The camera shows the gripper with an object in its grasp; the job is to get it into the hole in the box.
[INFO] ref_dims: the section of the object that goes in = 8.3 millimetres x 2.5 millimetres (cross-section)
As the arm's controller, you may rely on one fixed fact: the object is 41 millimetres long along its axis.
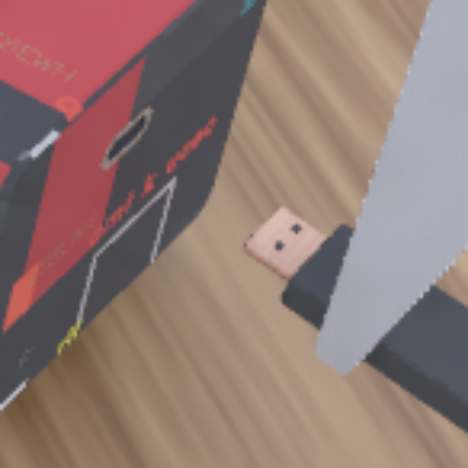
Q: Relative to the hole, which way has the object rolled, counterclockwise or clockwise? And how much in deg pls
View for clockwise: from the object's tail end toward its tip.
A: 6° counterclockwise

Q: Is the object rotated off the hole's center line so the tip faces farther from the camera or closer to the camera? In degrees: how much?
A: 6° closer

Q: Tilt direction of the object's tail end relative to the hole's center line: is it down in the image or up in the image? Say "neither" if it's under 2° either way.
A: down

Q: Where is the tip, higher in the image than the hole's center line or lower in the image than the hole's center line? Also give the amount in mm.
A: 1.8 mm lower

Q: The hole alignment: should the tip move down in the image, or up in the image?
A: up
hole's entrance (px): [126, 138]
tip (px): [260, 227]
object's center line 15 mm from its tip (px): [367, 301]
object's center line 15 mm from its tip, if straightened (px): [374, 287]
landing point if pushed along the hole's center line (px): [121, 152]
